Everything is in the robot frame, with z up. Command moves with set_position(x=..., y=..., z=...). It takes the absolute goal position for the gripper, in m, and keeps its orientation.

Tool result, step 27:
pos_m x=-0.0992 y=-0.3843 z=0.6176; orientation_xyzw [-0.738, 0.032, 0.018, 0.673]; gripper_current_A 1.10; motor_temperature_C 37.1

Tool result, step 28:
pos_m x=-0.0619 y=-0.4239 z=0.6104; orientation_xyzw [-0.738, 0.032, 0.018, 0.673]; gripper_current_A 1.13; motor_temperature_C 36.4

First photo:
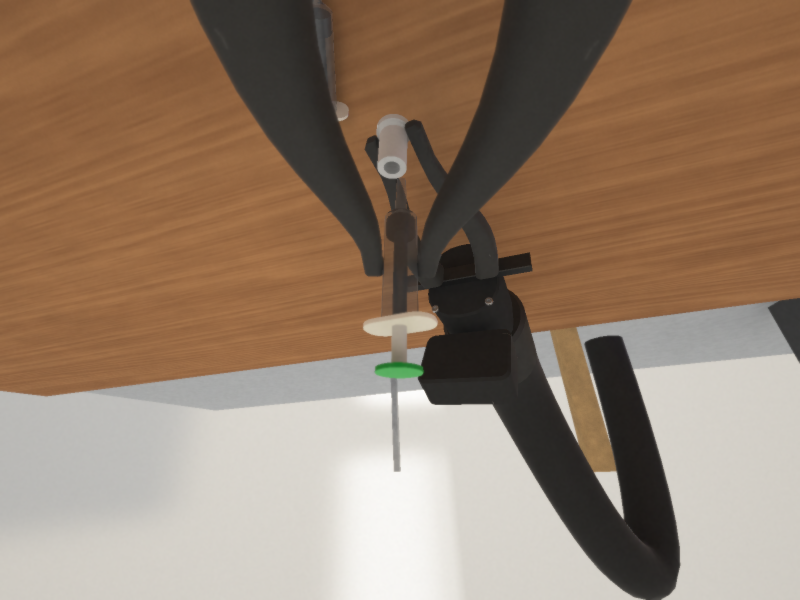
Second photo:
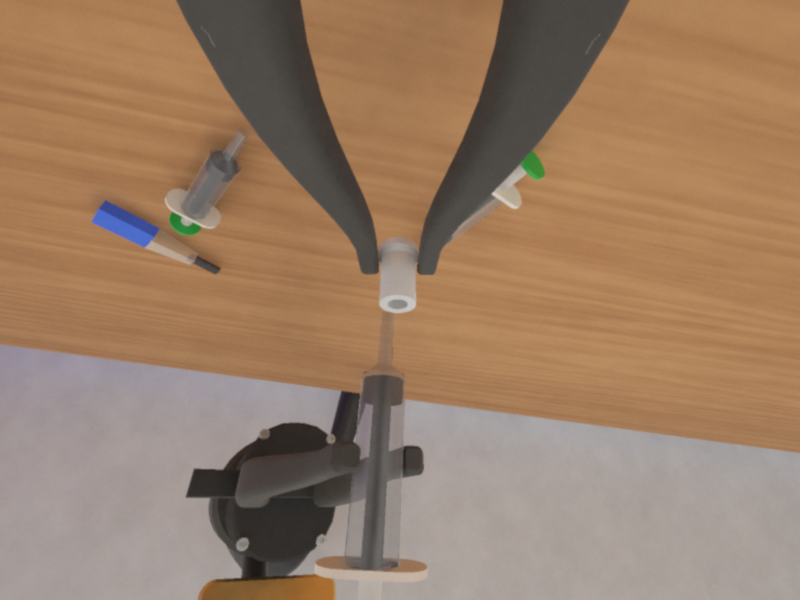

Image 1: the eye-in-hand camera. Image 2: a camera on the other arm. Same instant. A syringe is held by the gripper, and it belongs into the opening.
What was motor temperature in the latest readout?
36.4 C

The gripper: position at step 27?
x=-0.0992 y=-0.3843 z=0.6176
